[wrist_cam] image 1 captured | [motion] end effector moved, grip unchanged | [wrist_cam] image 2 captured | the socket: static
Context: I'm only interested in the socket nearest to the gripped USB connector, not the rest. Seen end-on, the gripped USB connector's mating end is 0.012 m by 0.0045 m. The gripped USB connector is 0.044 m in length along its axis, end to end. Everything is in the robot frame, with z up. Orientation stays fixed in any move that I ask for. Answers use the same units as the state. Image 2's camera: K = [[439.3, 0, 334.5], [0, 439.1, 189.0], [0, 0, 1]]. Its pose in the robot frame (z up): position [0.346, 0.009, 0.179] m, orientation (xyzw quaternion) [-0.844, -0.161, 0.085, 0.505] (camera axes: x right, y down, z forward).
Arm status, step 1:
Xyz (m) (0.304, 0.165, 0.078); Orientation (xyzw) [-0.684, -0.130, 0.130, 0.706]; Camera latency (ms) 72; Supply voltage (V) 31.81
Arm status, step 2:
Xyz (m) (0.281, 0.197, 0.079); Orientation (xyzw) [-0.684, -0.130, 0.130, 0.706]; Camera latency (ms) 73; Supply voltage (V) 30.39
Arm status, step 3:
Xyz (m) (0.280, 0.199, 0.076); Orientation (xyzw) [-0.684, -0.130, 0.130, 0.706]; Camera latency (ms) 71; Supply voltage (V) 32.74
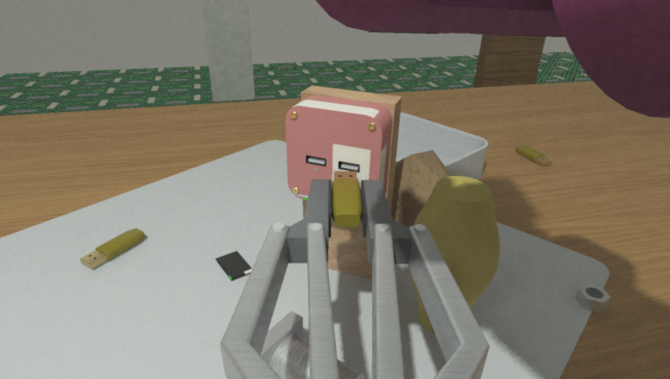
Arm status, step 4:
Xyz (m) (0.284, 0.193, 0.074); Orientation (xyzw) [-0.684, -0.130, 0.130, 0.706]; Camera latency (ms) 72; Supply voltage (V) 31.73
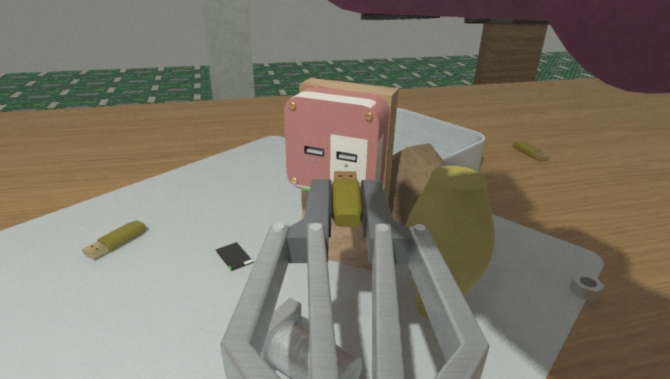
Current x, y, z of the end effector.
(0.284, 0.193, 0.074)
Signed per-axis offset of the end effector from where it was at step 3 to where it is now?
(0.004, -0.006, -0.002)
